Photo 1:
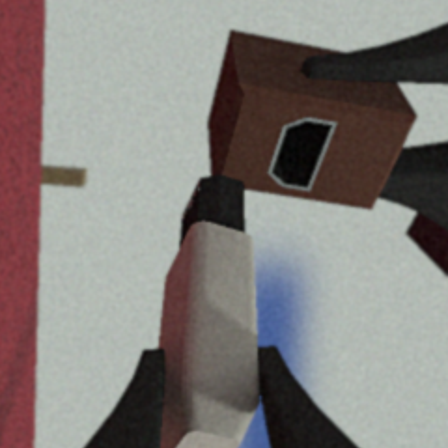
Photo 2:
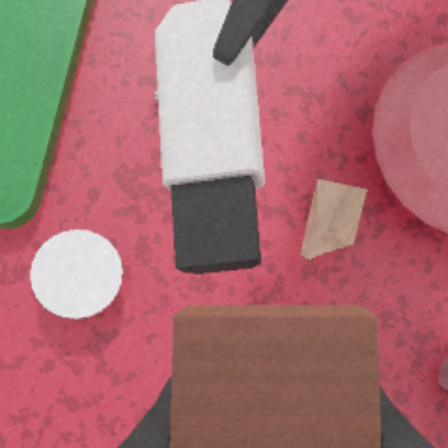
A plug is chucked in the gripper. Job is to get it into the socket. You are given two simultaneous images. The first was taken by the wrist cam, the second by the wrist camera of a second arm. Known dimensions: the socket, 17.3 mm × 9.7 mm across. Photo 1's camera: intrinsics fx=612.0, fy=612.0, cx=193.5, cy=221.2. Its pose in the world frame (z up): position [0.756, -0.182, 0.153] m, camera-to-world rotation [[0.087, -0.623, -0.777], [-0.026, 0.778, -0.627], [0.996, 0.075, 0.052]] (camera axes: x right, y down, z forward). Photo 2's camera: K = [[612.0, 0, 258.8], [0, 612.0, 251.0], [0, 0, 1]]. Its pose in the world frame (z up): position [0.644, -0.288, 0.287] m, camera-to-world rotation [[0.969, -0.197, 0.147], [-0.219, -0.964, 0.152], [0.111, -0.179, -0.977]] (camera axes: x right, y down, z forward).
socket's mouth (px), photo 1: [299, 154]
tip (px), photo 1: [209, 202]
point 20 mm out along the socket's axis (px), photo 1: [314, 206]
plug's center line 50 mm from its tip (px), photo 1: [202, 404]
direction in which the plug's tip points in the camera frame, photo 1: [0.04, -0.68, 0.73]
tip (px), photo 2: [220, 268]
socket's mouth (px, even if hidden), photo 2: [270, 314]
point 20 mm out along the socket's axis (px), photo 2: [269, 200]
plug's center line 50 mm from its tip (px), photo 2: [205, 46]
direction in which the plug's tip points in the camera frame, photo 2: [0.08, 0.98, -0.20]
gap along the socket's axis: 10.5 mm
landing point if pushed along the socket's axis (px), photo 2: [220, 319]
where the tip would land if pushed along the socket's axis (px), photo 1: [208, 175]

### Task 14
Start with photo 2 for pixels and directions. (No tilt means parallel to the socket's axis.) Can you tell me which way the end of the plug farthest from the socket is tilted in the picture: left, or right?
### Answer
Left

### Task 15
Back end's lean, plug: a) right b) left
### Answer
b

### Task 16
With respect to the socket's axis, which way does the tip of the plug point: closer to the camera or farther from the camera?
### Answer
closer

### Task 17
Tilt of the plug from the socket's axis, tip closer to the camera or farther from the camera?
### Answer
closer

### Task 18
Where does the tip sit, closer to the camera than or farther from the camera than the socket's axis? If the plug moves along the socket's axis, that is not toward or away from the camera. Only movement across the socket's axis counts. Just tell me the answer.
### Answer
farther

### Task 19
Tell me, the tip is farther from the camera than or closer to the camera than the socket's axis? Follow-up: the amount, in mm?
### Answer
farther, 19.5 mm

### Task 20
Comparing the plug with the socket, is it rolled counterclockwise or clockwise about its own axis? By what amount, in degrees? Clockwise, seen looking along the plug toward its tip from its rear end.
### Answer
clockwise, 9°

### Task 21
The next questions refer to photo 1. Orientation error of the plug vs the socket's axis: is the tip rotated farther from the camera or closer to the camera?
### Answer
closer

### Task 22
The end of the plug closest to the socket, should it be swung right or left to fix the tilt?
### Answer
It should be swung left.

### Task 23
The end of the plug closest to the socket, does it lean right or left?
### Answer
It leans right.
